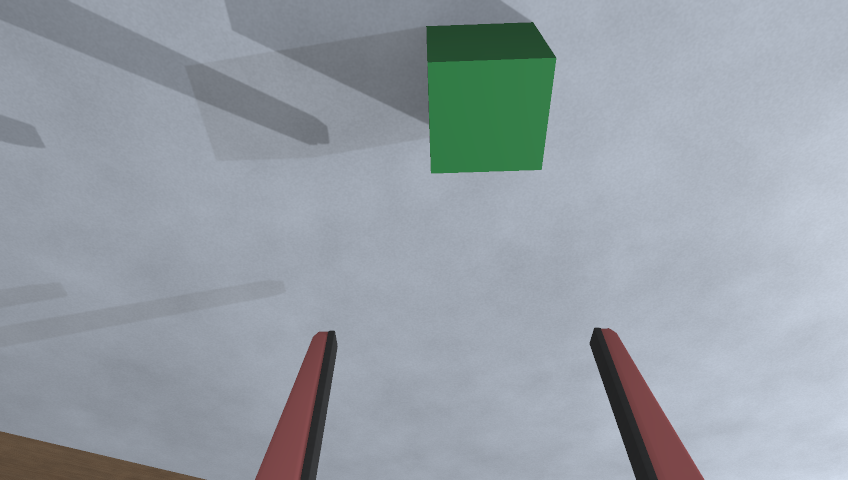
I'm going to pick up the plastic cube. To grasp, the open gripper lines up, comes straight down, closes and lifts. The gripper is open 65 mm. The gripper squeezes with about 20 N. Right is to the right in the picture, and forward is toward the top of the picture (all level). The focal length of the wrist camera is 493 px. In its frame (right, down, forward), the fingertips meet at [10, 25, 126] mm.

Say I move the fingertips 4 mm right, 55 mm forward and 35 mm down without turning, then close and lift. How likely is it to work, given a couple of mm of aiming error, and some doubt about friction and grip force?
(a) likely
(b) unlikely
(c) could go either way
a

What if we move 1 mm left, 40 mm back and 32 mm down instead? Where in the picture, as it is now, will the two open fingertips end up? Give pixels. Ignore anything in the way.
[356, 342] and [538, 340]

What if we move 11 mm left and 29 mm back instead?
[309, 404] and [531, 402]

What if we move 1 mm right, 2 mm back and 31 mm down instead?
[352, 261] and [563, 259]

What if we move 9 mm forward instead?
[332, 312] and [599, 309]

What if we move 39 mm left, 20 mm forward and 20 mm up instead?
[111, 350] and [441, 346]
